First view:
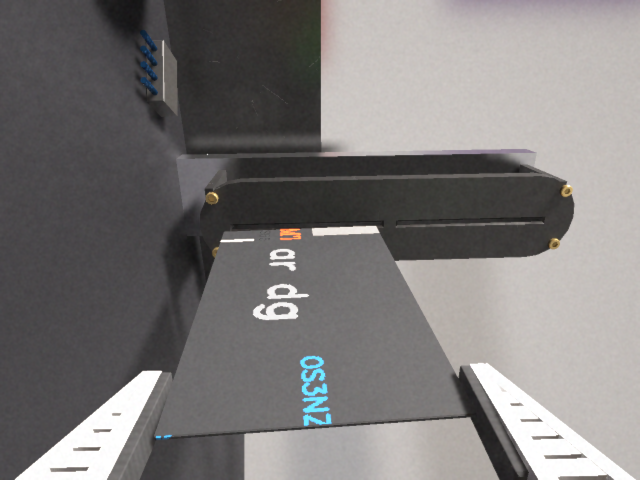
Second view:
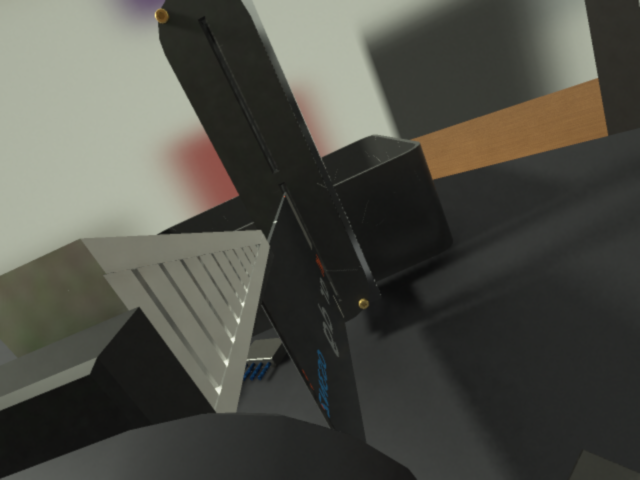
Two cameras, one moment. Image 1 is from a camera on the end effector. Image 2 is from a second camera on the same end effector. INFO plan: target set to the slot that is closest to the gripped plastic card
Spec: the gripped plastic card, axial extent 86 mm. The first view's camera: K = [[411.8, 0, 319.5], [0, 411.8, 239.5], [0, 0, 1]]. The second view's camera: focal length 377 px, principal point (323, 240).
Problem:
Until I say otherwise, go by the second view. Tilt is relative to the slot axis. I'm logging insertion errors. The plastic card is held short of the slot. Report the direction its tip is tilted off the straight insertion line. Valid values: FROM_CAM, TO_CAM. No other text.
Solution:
FROM_CAM

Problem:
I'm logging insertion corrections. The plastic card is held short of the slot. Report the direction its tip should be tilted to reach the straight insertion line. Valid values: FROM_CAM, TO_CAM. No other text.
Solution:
TO_CAM

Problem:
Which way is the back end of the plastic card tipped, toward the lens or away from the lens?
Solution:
Toward the lens

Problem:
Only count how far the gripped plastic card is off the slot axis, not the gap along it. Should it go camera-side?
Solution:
Yes.

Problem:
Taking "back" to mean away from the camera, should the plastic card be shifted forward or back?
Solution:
forward

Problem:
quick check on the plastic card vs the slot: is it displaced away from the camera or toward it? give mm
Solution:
away from the camera, 2.1 mm

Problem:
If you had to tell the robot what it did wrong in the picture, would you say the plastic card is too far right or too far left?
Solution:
I'd say it's too far right.

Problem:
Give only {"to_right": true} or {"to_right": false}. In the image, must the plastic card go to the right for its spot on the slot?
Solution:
{"to_right": false}

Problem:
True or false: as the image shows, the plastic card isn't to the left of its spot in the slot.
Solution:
True
